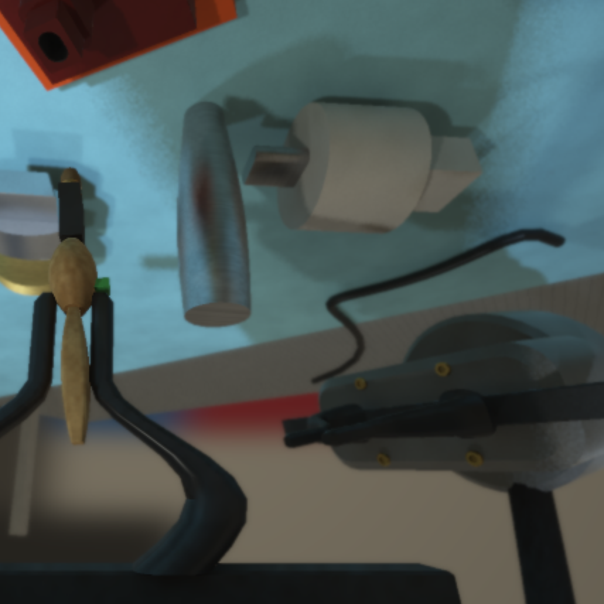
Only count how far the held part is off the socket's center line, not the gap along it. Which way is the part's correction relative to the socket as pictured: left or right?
Left
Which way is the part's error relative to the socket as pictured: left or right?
Right
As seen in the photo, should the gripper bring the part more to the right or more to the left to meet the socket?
It should bring it more to the left.
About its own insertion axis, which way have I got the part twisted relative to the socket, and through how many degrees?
Clockwise, through 24 degrees.
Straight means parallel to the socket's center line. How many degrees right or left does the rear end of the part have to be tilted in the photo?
5° left.
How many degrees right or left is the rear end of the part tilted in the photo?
5° right.
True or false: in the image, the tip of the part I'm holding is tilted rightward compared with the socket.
False
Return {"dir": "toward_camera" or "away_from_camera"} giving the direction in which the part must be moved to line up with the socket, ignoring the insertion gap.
{"dir": "toward_camera"}
